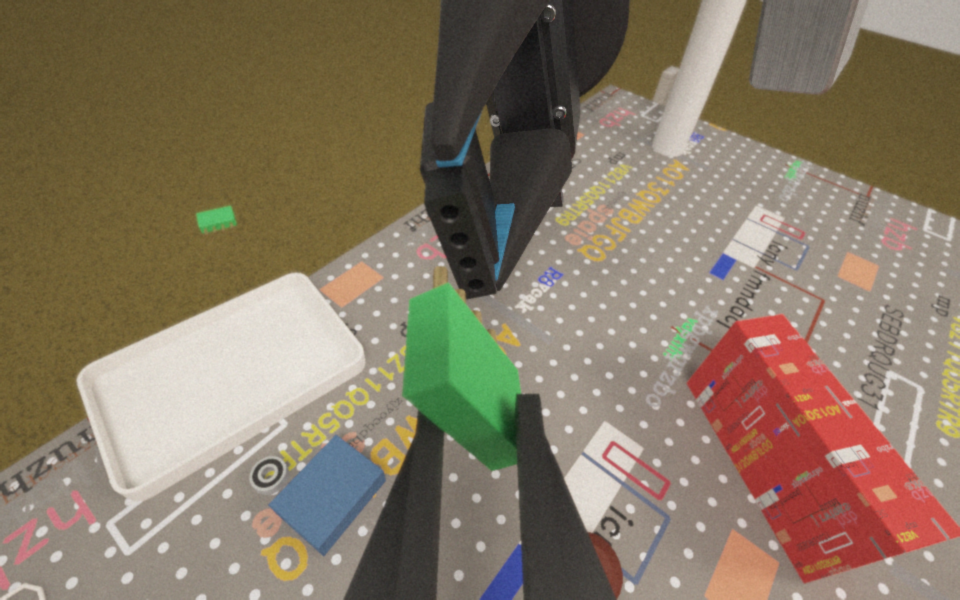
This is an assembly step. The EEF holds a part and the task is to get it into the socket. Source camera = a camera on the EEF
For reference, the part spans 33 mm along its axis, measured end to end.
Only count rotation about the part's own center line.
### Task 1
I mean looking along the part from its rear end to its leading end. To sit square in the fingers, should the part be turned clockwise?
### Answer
yes
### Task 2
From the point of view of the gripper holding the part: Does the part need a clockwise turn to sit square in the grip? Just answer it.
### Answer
yes
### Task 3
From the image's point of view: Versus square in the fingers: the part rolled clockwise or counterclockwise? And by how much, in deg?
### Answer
28° counterclockwise
